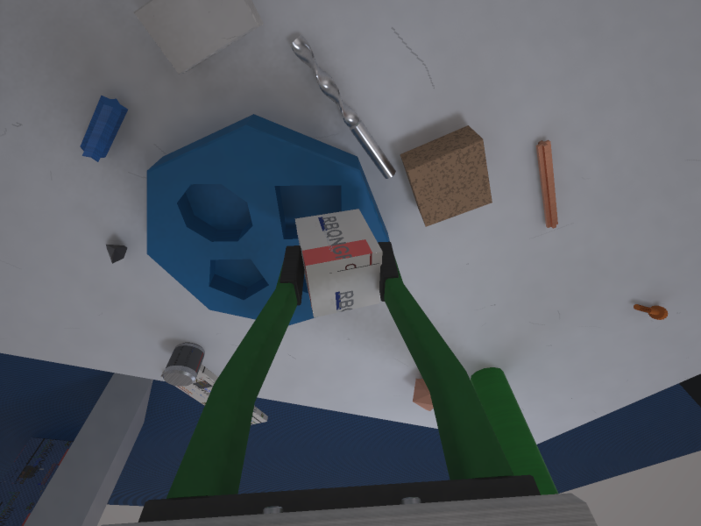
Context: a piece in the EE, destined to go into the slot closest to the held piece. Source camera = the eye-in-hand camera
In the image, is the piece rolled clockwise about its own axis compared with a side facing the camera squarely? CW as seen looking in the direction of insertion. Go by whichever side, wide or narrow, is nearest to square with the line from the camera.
yes
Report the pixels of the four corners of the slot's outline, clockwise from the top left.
(274, 185), (341, 185), (341, 238), (283, 239)
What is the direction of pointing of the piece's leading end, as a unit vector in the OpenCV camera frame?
[-0.26, -0.61, 0.74]
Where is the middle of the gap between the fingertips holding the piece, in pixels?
(339, 256)
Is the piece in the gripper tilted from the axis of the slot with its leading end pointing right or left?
left
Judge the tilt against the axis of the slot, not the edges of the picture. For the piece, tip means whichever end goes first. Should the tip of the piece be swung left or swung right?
It should be swung right.
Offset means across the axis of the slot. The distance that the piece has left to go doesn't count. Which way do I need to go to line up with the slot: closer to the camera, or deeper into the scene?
Closer to the camera.
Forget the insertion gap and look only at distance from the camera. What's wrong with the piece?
Too far from the camera.
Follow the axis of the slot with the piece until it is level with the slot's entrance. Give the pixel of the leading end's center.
(330, 218)
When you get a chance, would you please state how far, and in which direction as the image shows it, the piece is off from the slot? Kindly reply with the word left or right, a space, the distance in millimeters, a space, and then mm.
right 13.1 mm
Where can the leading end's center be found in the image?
(329, 239)
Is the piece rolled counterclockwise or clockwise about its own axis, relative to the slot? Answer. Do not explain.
counterclockwise
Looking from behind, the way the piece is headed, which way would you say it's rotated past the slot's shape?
Counterclockwise.
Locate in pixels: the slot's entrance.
(310, 213)
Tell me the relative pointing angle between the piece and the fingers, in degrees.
13°
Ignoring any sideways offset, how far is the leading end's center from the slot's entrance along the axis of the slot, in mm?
23.2 mm
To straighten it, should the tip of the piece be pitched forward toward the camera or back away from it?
The tip should be pitched forward toward the camera.
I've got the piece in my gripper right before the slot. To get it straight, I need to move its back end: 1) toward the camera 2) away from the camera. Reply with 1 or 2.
2
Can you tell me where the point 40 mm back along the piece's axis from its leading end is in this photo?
(345, 284)
